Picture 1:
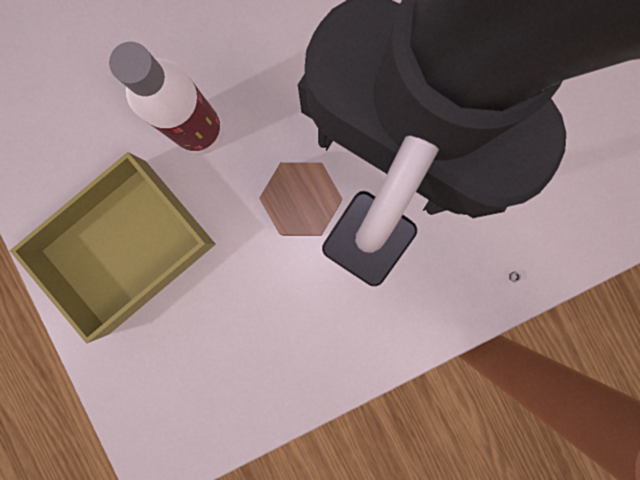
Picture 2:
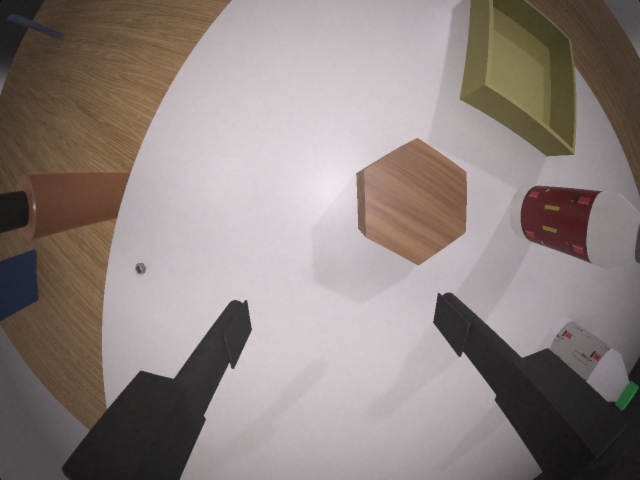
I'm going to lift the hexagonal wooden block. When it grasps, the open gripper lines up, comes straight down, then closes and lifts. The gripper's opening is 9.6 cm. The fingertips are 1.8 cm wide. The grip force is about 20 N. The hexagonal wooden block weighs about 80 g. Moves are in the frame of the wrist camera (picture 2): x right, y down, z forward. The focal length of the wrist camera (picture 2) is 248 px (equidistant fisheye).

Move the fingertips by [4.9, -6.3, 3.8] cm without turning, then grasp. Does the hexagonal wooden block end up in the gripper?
Yes.
